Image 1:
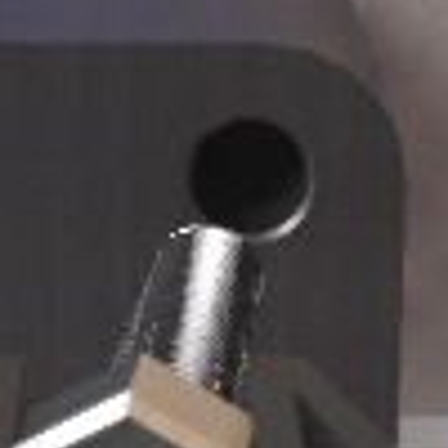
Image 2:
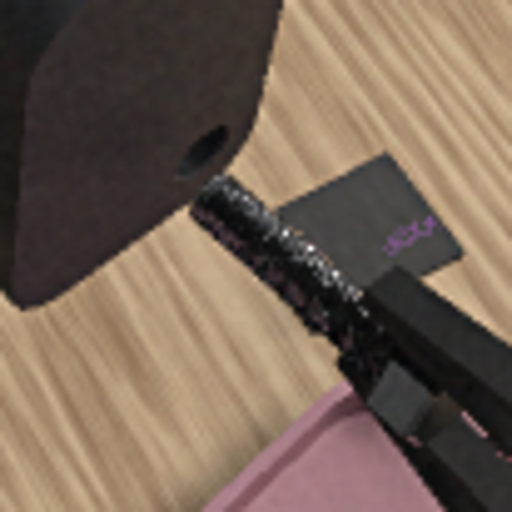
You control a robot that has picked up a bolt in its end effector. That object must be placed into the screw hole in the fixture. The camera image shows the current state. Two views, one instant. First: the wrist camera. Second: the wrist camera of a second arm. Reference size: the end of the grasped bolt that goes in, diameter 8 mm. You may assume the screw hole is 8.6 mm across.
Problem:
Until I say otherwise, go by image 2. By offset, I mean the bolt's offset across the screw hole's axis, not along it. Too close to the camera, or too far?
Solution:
Too close.
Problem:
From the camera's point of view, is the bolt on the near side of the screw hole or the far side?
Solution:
The near side.
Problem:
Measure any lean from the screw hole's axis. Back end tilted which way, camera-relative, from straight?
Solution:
Toward the camera.
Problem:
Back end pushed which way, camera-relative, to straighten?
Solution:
Away from the camera.
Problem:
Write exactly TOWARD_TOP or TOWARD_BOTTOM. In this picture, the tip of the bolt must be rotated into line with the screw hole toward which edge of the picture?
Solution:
TOWARD_TOP
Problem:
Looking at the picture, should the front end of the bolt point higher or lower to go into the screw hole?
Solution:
higher
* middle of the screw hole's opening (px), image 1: (249, 180)
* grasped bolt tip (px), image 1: (207, 276)
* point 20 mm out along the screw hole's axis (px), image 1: (255, 262)
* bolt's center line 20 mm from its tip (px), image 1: (175, 373)
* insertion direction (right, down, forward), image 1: [0.03, -0.30, 0.95]
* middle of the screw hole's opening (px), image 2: (202, 153)
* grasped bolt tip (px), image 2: (210, 195)
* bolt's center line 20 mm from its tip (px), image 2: (315, 289)
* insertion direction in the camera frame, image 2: [-0.62, -0.71, 0.33]
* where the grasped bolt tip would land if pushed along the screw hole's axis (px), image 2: (176, 162)
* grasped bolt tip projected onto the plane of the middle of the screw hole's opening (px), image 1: (207, 248)
